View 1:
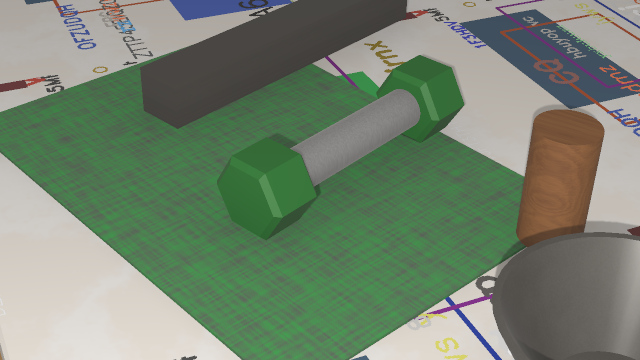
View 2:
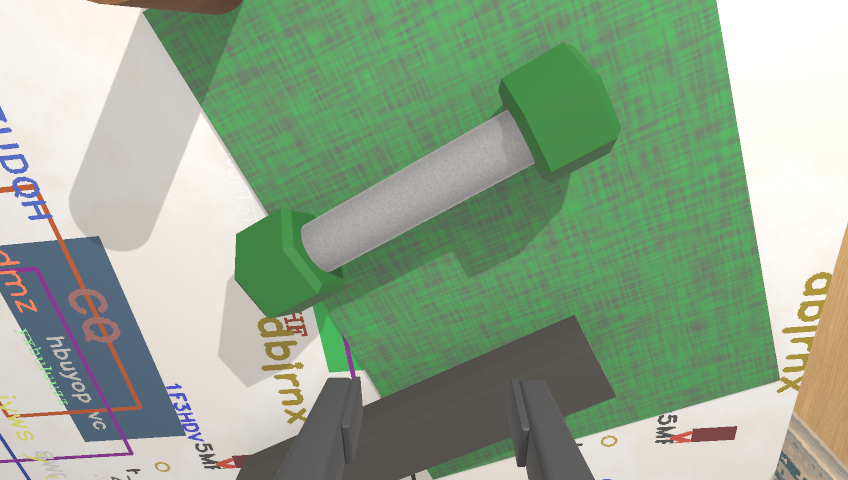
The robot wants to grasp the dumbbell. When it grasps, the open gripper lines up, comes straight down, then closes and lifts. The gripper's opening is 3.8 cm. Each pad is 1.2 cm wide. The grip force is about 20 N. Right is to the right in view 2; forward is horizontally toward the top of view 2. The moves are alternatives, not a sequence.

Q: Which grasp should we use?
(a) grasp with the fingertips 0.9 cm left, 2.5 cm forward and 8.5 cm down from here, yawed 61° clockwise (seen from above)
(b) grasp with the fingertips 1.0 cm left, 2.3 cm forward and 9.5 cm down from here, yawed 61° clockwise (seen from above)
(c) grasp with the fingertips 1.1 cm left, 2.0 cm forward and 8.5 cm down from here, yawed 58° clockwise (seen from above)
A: (b)

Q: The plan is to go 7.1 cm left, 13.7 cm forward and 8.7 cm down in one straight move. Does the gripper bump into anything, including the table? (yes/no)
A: yes

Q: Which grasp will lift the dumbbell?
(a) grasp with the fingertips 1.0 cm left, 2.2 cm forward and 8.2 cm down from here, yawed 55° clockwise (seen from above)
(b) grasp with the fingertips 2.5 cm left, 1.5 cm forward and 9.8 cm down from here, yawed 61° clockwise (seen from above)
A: (b)

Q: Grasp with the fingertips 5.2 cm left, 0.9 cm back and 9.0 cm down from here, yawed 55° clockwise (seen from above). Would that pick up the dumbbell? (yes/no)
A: no

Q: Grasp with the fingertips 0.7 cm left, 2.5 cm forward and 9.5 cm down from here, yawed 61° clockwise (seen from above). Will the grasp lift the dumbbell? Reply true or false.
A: true

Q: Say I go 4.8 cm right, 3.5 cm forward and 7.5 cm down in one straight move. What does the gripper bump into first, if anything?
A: Nothing
